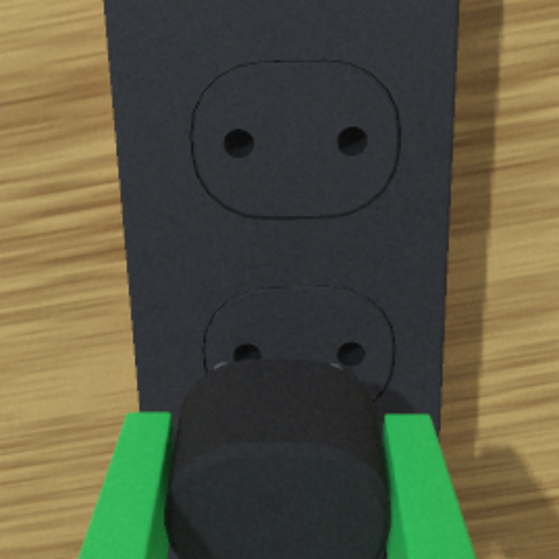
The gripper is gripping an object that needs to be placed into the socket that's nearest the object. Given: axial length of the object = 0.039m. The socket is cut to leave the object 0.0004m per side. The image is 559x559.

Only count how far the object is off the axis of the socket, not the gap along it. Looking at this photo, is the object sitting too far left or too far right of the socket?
It's sitting too far left.
